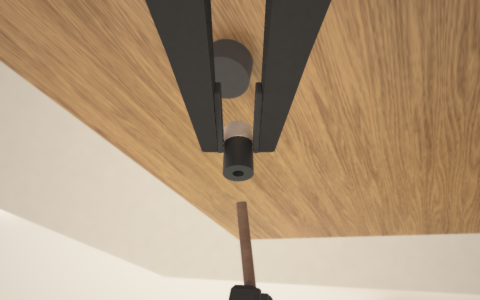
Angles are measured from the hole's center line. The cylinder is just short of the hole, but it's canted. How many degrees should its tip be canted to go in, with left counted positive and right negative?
-5.6°
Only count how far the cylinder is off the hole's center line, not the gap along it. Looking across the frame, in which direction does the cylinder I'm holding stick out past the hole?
To the right.
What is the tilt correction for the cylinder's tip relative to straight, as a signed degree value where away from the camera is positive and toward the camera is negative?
+13.8°
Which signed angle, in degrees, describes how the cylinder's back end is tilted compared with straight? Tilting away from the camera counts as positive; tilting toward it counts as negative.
+13.8°
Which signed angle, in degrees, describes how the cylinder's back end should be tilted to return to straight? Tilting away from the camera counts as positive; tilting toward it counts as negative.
-13.8°
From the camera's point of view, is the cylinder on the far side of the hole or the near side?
The far side
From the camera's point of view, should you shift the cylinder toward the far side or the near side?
The near side
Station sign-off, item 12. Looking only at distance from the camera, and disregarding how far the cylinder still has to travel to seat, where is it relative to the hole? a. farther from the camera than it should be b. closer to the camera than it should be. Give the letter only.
a
